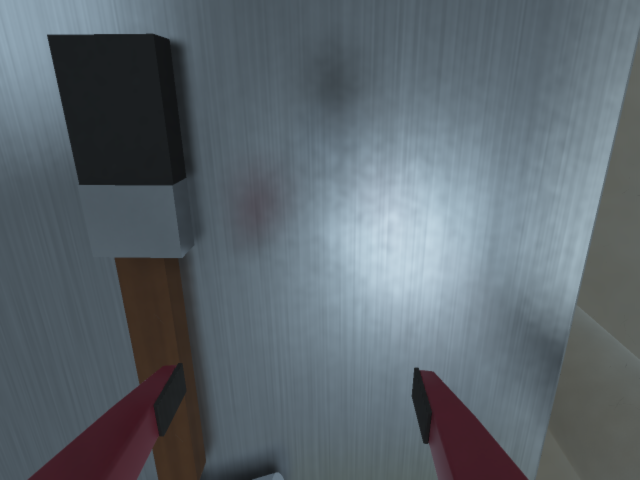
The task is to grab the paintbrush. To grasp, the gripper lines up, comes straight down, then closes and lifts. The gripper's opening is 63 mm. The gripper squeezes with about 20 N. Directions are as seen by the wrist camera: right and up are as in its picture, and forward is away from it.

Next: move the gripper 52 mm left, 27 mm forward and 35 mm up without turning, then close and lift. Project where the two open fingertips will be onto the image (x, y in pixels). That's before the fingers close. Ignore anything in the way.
(62, 249) and (242, 251)

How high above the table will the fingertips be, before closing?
16 mm

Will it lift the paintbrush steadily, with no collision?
No
